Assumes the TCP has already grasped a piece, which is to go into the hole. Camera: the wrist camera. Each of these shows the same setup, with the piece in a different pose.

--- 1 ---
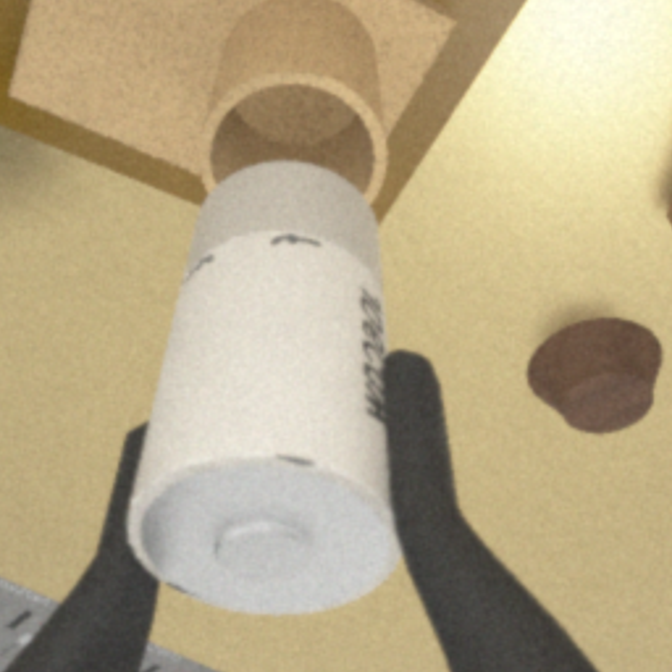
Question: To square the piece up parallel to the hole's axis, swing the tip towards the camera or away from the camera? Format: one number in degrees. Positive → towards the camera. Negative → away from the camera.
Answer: 0
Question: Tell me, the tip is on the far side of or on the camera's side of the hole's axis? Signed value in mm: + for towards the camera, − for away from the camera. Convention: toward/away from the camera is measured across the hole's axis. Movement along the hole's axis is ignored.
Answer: 0.1
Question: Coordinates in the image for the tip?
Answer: (286, 241)

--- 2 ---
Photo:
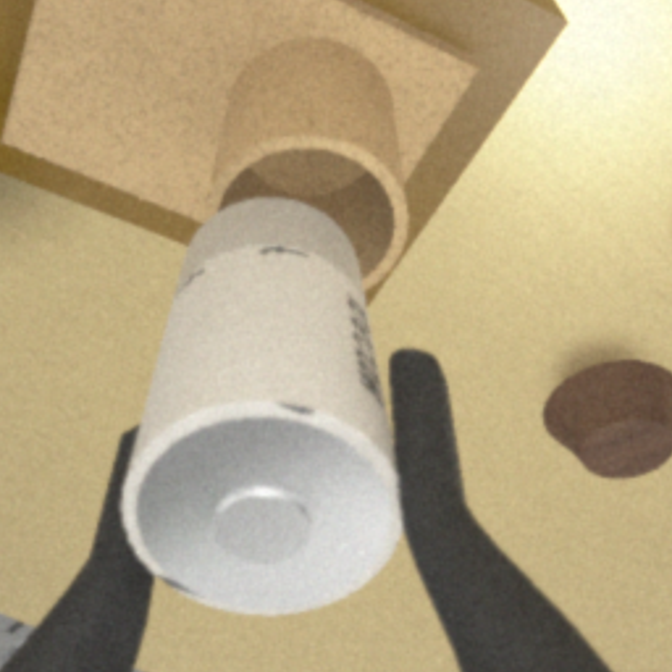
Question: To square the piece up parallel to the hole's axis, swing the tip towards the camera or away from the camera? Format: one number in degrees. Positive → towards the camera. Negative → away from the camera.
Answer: 12
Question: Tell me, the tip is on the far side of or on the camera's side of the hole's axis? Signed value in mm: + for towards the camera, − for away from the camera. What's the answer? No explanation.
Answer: -3.8
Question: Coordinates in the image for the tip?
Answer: (270, 281)

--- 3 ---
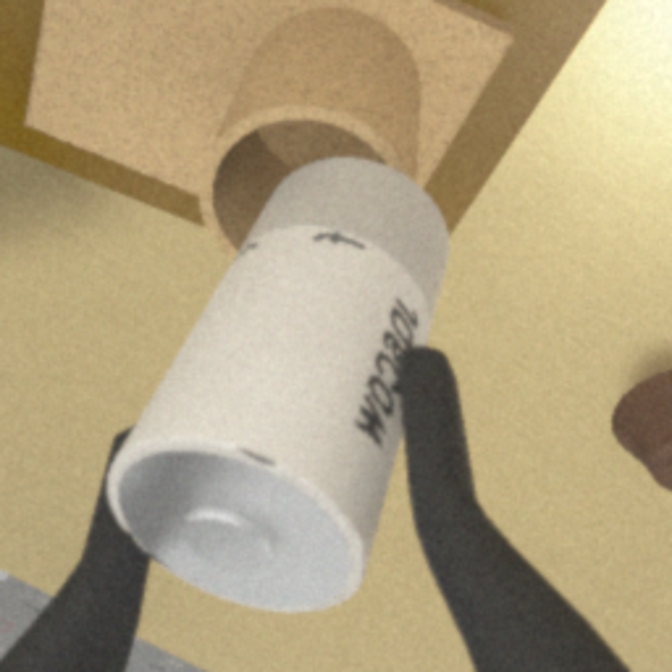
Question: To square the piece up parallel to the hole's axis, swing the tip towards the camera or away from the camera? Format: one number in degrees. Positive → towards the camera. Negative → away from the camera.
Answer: -2
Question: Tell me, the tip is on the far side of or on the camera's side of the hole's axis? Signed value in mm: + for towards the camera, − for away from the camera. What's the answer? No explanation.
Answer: -1.4
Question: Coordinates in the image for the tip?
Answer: (354, 240)

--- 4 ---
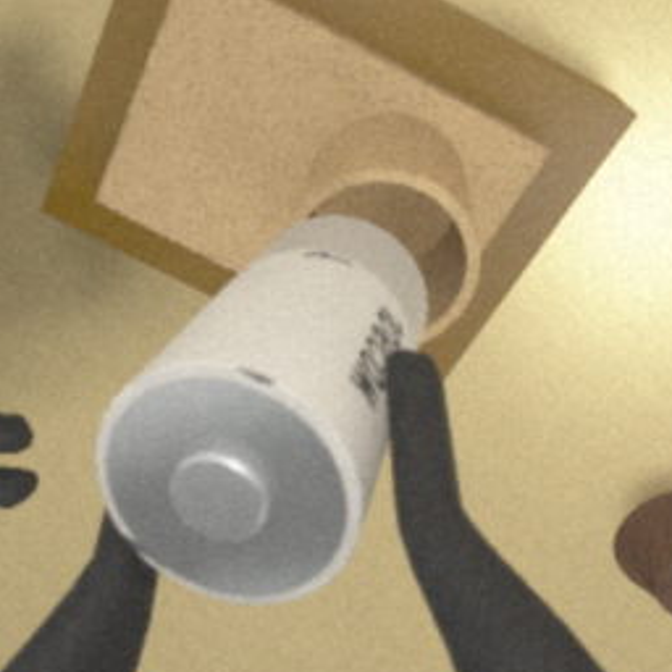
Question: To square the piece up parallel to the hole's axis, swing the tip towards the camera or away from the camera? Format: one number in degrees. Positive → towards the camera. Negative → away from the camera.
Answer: 4
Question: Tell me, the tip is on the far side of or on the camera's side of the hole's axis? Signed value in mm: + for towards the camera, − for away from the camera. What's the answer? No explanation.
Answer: -2.1
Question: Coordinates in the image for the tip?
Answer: (337, 301)
